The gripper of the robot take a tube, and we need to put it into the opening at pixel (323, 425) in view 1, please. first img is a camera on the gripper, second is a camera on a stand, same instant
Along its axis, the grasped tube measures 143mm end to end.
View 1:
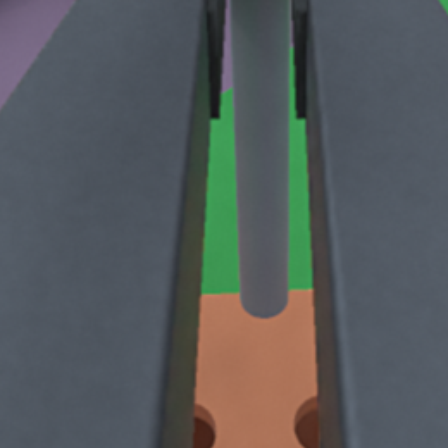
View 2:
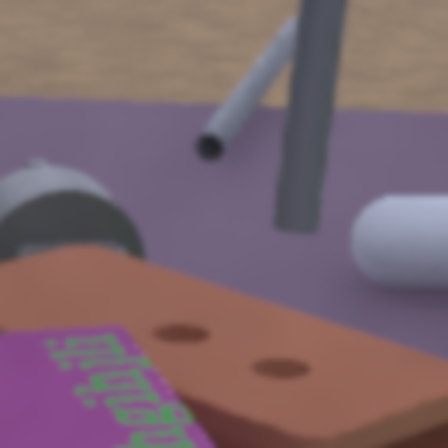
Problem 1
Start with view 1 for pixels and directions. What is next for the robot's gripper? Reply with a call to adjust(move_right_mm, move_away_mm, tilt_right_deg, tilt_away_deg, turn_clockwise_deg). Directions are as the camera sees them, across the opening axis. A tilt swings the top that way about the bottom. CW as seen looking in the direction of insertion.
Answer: adjust(9.6, -10.5, 1, -7, 0)
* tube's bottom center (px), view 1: (264, 297)
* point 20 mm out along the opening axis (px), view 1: (328, 362)
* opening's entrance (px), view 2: (280, 368)
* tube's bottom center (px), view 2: (294, 228)
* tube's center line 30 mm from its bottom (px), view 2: (318, 38)
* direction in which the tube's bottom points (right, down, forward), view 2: [-0.14, 0.97, 0.21]
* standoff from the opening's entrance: 18.0 mm
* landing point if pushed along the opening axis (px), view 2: (289, 338)
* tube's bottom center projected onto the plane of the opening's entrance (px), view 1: (264, 355)

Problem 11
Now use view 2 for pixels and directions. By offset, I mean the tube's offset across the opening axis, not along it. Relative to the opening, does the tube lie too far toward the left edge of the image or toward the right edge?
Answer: It lies too far toward the right edge.

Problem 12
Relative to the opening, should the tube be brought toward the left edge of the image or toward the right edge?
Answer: It should be brought toward the left edge.

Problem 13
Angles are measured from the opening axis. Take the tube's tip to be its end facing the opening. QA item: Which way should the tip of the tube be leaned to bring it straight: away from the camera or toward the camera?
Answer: The tip should be leaned 5.1° away from the camera.

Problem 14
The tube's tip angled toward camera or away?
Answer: toward
